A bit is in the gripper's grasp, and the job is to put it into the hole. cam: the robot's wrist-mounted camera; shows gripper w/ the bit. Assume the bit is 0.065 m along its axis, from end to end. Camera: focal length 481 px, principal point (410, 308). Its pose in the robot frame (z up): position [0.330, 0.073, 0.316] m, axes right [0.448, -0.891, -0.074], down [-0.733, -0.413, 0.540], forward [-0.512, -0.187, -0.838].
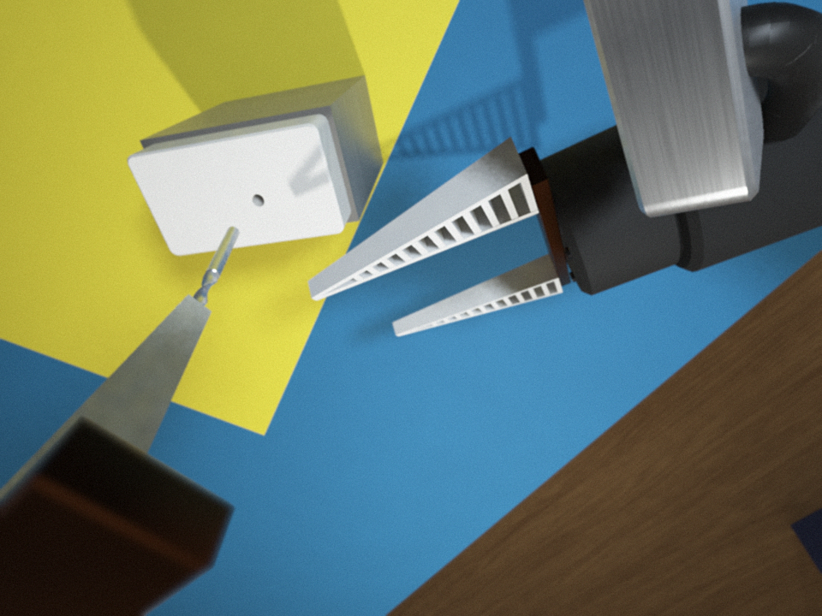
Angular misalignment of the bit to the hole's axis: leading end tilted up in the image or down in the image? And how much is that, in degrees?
6° up
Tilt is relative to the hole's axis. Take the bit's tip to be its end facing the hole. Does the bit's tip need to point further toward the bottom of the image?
Yes
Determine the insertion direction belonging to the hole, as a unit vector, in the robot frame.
[0.00, 0.00, -1.00]
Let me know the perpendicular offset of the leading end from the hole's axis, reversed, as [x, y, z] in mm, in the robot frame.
[-4.1, 3.0, 0.0]
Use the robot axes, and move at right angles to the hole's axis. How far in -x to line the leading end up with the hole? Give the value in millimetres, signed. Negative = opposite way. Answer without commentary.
4.1
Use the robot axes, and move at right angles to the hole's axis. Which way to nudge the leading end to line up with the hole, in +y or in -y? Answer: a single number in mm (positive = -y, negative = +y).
-3.0
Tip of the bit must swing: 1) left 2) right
2
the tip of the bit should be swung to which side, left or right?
right
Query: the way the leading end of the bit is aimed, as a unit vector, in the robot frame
[0.03, 0.15, -0.99]
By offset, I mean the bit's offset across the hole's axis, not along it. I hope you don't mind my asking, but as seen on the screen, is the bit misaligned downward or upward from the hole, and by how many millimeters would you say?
Upward, 2.3 mm
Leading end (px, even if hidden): (233, 231)
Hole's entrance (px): (257, 200)
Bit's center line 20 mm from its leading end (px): (219, 260)
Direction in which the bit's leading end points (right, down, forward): [-0.05, -0.62, 0.78]
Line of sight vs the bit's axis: 33°
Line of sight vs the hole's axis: 29°
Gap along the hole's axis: 38.1 mm
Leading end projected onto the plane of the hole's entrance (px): (266, 195)
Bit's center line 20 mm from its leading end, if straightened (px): (210, 255)
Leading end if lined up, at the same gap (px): (223, 236)
